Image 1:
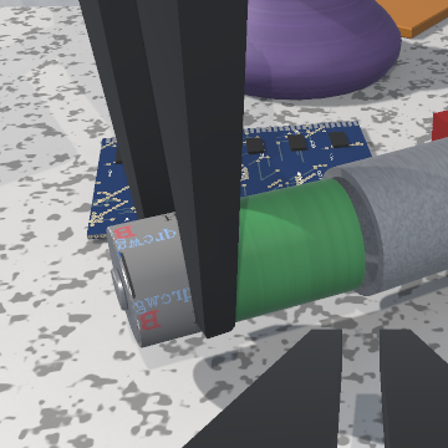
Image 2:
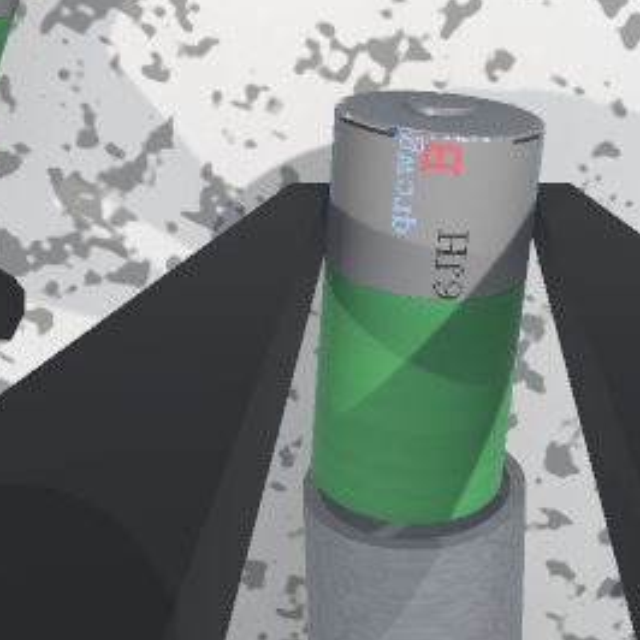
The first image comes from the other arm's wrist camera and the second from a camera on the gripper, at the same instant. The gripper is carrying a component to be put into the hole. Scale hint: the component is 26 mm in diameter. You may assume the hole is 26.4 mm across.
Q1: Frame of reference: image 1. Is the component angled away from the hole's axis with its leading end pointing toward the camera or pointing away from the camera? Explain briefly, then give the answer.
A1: Leading end at (342, 234)
50 mm back along its center line: (122, 288)
If it were straight, that would be at (128, 298)
The difference has a component of 3.1 px away from the camera
At about 0.78 px/mm, that's 3.1 / 0.78 = 4.0 mm
Its rear end leans asin(4.0 / 50) = 5° that way, so its leading end points toward the camera
Answer: Toward

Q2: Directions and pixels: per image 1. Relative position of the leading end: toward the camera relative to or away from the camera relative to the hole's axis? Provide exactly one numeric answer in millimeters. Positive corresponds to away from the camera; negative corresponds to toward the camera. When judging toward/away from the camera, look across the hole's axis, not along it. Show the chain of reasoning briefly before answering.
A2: Image 1: leading end at (342, 234), hole at (349, 232)
Image 2: leading end at (406, 468), hole at (414, 480)
Let g be the gap along the axis, d the offset away from image 1's camera, and s the offset downward in image 1
s ≈ -0.1 mm
In image 1 it looks 1.6 mm out along the axis: 0.91 g + 0.42 d = 1.6
In image 2 it looks -1.2 mm across the axis (right is positive): 0.82 d - 0.57 s = -1.2
Solving: g = 2.5 mm, d = -1.5 mm
Answer: -1.5

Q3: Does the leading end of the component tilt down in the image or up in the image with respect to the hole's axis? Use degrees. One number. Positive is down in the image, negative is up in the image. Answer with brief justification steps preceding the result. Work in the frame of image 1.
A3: Leading end at (342, 234)
50 mm back along its center line: (122, 288)
If it were straight, that would be at (128, 298)
The difference has a component of 11.8 px up in the image
At about 4.89 px/mm, that's 11.8 / 4.89 = 2.4 mm
Its rear end leans asin(2.4 / 50) = 3° that way, so its leading end points down in the image
Answer: 3

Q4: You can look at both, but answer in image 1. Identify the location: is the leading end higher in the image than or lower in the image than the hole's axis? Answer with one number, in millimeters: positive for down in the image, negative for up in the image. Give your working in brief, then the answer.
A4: Leading end at (342, 234), hole at (349, 232)
Gap along the axis ≈ 2.4 mm
Pushed straight in, it lands at (351, 231)
Its miss has a component of 0.4 px up in the image
Scale that way ≈ 4.37 px/mm
Offset = 0.4 / 4.37 = 0.1 mm
Answer: -0.1
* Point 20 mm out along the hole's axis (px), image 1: (270, 256)
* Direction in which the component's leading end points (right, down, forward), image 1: [0.91, -0.26, 0.33]
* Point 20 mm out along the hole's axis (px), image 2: (414, 347)
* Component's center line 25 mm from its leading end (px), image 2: (422, 298)
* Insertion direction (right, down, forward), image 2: [0.00, 0.96, 0.28]
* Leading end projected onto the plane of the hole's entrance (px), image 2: (406, 484)
